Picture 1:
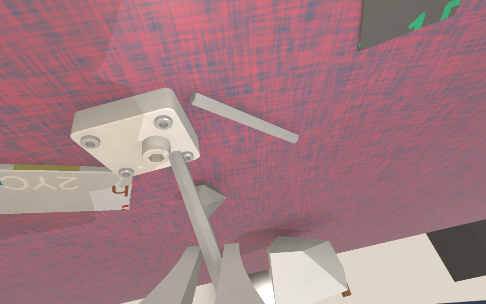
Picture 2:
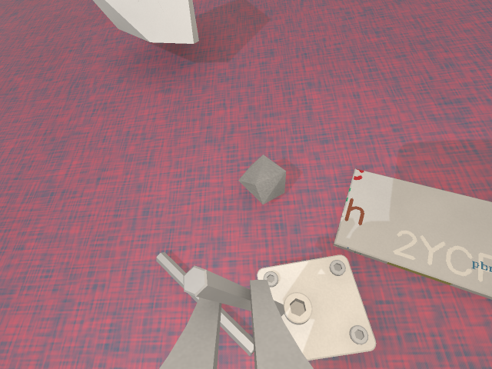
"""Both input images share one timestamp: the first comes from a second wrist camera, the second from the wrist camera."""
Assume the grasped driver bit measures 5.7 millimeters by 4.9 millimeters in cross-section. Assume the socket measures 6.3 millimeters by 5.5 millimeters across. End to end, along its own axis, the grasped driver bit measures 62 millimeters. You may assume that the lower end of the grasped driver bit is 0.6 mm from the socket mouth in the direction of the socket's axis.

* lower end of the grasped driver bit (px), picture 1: (175, 154)
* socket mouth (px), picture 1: (156, 158)
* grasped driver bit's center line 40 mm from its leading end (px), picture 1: (211, 252)
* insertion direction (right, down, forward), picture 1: [-0.20, -0.81, 0.55]
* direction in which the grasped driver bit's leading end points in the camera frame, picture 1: [-0.42, -0.74, 0.53]
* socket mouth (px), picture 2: (297, 307)
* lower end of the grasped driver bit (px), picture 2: (277, 310)
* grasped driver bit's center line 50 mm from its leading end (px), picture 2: (220, 289)
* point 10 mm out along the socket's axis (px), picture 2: (298, 303)
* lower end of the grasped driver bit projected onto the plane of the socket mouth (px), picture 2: (277, 310)
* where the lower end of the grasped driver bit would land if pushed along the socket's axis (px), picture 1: (175, 153)
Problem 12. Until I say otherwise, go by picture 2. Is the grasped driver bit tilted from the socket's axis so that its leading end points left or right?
right
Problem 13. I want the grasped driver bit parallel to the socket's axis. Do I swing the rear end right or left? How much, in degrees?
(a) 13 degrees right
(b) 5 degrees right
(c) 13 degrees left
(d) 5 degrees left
a
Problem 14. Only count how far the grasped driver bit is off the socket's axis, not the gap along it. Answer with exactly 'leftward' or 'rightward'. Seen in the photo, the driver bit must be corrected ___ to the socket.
rightward
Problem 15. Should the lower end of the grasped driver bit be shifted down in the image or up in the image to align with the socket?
up
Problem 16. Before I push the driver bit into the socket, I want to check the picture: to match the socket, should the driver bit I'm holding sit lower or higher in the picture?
higher
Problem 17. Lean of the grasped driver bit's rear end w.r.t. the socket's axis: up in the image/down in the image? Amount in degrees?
down, 1 degree
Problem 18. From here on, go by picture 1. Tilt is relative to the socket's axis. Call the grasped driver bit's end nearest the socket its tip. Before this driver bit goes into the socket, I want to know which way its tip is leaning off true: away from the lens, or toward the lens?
Away from the lens
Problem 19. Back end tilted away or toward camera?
toward
